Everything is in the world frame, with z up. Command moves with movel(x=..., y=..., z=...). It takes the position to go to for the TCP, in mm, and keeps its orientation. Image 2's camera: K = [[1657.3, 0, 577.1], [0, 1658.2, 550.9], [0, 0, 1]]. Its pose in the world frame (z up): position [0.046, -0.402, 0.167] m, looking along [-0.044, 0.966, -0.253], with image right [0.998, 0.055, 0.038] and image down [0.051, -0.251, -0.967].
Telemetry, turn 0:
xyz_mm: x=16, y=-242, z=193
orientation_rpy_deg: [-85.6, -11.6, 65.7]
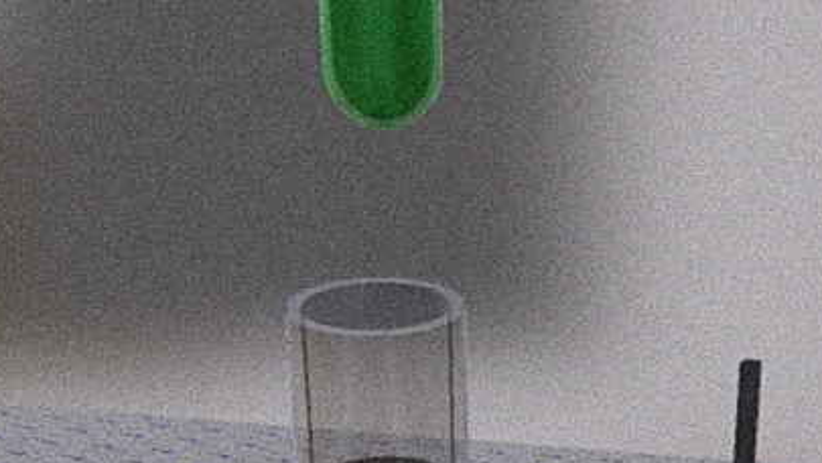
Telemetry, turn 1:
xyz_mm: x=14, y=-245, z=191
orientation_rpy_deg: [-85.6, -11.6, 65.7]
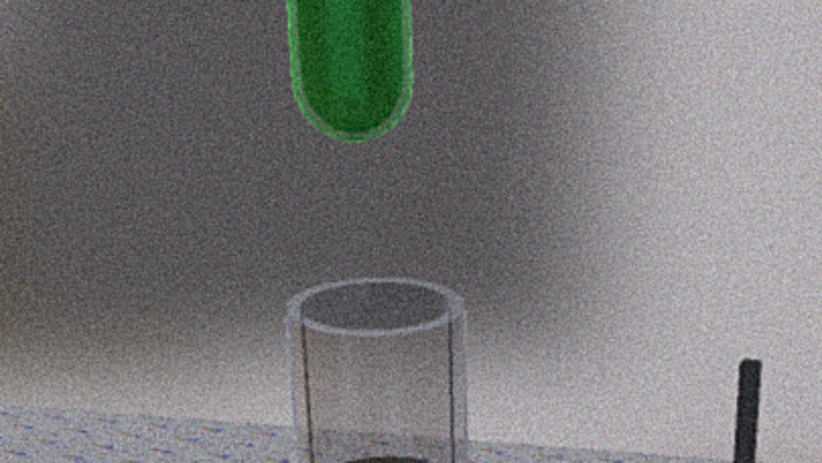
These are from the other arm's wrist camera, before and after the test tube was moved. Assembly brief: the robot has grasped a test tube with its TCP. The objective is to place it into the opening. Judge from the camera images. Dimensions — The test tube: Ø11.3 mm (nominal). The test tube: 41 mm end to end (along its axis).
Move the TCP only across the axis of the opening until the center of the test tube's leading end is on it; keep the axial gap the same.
movel(x=15, y=-246, z=191)
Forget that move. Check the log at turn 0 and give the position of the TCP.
x=16, y=-242, z=193
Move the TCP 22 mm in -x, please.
movel(x=-8, y=-245, z=191)
